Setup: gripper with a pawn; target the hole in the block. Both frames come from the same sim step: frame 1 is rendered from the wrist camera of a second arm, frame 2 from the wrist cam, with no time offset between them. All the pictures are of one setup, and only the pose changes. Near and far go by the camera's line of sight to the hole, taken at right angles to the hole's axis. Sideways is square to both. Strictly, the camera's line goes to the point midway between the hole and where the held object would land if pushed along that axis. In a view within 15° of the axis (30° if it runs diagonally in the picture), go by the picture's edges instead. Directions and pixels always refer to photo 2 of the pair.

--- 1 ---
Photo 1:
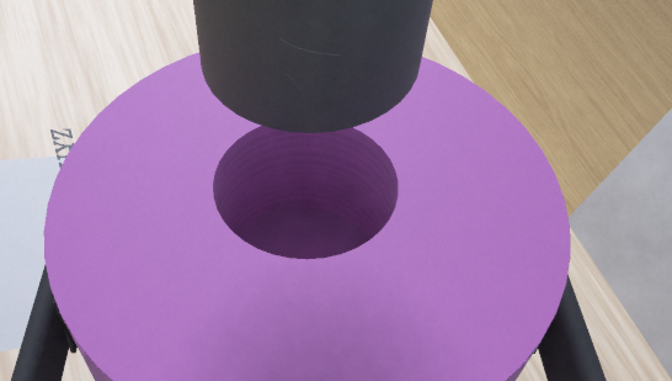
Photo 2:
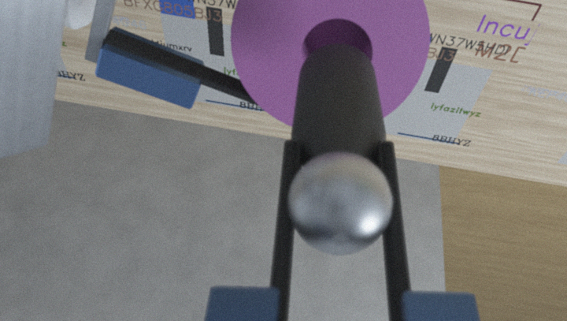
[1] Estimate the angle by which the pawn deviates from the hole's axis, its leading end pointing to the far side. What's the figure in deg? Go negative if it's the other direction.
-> 0.1
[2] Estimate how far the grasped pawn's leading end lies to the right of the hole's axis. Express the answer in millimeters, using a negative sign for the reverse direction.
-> 0
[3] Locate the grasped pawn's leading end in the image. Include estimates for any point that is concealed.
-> (337, 80)
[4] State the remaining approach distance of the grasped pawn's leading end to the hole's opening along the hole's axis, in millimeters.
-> 24 mm

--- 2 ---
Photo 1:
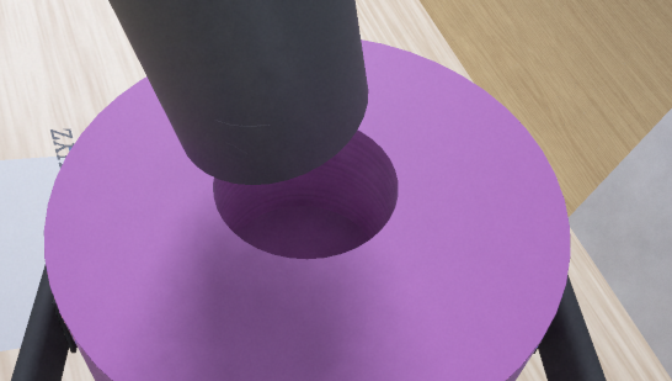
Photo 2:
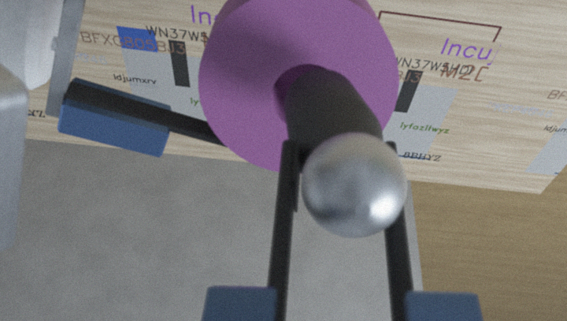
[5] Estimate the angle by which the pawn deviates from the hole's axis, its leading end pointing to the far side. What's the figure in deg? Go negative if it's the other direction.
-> 11.9
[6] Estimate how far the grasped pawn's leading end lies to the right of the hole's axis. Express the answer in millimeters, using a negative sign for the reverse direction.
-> 5
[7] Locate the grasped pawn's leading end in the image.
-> (321, 106)
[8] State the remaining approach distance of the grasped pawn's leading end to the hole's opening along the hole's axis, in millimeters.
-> 13 mm

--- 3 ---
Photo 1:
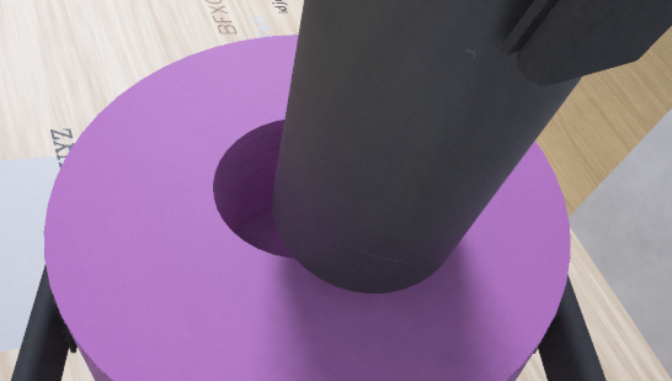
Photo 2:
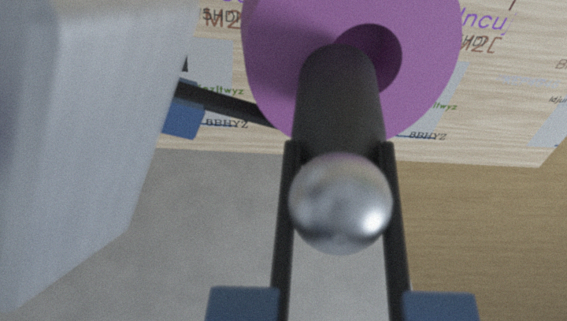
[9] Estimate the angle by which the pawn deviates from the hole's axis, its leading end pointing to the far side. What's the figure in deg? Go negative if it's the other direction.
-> 6.2
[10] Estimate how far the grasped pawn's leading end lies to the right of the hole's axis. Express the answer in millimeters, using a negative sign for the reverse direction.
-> -11
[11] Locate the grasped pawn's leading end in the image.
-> (337, 80)
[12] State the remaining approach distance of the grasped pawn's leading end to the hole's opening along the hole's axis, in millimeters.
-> 3 mm

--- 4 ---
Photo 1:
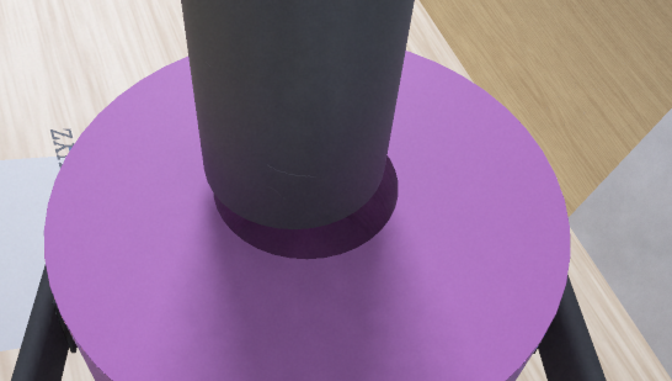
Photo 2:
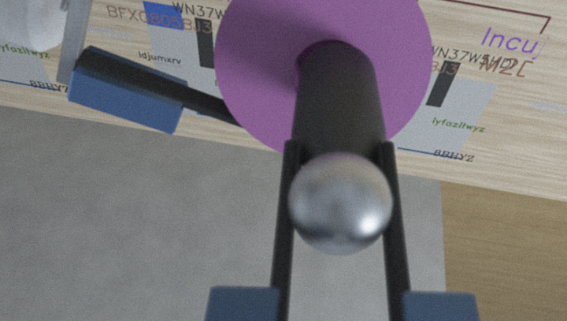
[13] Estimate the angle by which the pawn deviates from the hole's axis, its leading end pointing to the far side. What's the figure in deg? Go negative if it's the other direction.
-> 0.0
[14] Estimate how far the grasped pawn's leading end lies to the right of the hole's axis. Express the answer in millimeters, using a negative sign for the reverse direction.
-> 2
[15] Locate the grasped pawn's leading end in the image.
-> (337, 80)
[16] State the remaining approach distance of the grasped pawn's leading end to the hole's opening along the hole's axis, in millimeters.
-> 4 mm
